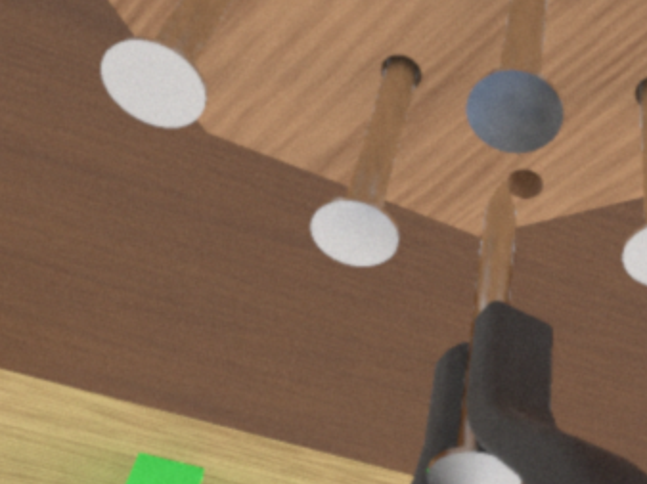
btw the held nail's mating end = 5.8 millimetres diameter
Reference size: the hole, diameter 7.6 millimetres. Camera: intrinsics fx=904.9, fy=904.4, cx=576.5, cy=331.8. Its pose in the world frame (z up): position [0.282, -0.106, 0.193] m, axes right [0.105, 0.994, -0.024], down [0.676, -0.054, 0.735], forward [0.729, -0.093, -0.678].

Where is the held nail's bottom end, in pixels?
(503, 182)

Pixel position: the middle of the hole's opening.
(524, 184)

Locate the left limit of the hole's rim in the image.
(506, 181)

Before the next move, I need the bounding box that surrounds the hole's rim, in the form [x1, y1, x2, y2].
[506, 169, 543, 198]

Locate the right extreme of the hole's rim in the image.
(543, 186)

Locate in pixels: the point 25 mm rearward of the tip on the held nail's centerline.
(494, 271)

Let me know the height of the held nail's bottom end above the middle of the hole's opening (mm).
9.1

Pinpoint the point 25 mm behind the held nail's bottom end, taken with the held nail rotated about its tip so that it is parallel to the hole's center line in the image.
(491, 273)

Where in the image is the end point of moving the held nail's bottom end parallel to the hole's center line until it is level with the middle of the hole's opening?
(507, 153)

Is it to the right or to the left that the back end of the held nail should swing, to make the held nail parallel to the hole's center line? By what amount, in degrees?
1° left

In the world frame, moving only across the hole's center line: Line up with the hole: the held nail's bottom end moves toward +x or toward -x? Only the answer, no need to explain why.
+x

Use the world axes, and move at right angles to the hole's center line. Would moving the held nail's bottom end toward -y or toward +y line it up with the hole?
+y

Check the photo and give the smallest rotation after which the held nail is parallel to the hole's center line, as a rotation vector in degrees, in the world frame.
[1, 1, 0]

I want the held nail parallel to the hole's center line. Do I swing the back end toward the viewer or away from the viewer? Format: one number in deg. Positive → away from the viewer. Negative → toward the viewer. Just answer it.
2

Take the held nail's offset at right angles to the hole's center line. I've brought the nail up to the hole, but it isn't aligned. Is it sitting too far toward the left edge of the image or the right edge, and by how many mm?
The left edge, 4.2 mm

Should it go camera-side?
No.

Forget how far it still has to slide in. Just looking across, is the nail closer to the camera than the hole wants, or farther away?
closer
